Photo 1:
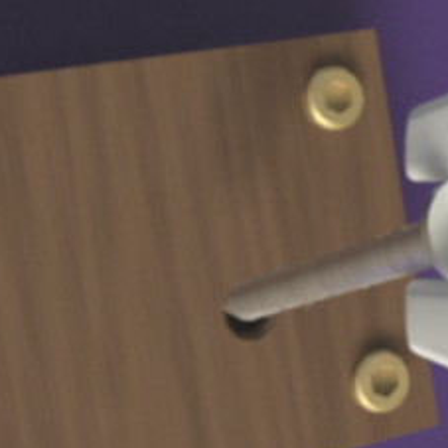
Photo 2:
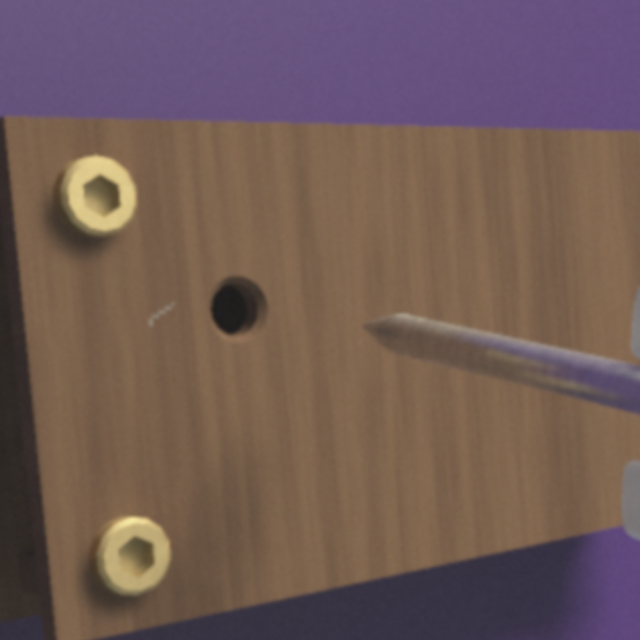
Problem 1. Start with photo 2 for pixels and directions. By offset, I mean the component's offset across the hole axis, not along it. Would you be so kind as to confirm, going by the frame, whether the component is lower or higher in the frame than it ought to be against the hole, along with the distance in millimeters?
Lower, 1.7 mm
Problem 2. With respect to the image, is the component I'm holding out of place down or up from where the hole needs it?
down
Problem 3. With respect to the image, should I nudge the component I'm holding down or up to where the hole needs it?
up
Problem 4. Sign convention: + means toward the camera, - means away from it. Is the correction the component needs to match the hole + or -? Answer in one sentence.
The correction is +.
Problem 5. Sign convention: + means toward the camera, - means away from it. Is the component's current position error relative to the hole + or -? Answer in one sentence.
The error is -.
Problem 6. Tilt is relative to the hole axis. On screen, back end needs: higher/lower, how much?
Higher, 9°
